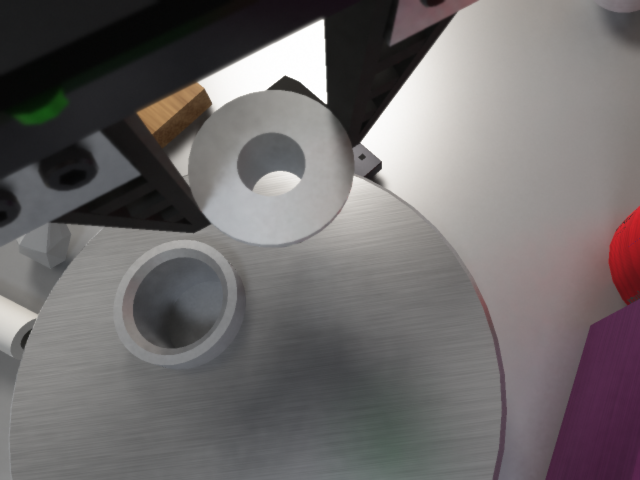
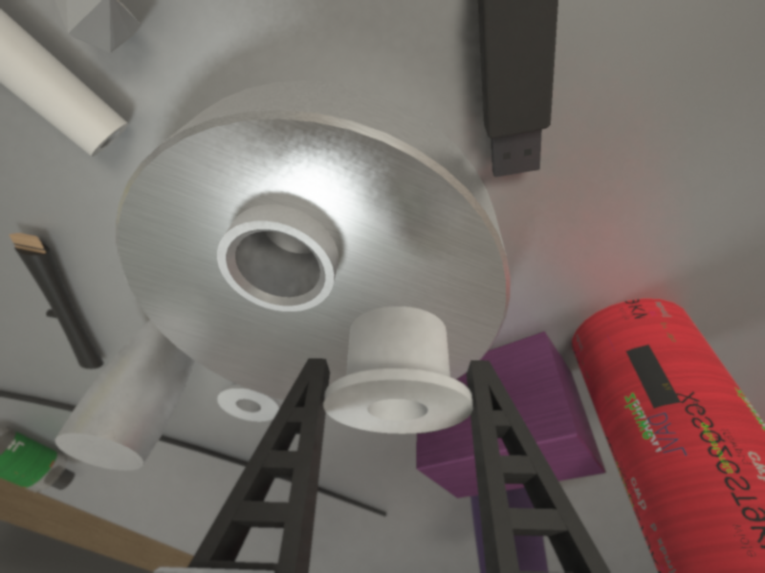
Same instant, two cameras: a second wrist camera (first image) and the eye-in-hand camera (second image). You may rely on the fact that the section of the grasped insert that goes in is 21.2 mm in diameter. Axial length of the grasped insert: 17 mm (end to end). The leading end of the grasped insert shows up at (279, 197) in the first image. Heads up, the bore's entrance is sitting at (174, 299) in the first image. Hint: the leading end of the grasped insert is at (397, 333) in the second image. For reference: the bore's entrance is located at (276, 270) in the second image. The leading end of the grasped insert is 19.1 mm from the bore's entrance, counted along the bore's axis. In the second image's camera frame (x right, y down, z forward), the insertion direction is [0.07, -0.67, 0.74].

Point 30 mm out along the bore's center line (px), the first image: (106, 256)
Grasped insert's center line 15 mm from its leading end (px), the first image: (272, 169)
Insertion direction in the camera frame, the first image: [0.13, 0.37, 0.92]
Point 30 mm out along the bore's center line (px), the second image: (235, 364)
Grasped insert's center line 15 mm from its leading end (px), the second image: (397, 399)
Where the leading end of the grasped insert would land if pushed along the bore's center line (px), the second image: (401, 277)
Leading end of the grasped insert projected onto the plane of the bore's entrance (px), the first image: (295, 233)
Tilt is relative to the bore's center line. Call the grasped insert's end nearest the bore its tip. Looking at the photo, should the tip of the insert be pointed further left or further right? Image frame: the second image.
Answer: It should be pointed further right.
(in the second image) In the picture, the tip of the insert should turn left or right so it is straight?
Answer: right
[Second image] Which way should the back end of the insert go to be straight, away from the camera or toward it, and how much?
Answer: Toward the camera, 9.1 degrees.
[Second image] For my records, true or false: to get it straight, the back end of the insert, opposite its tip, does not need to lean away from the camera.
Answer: True
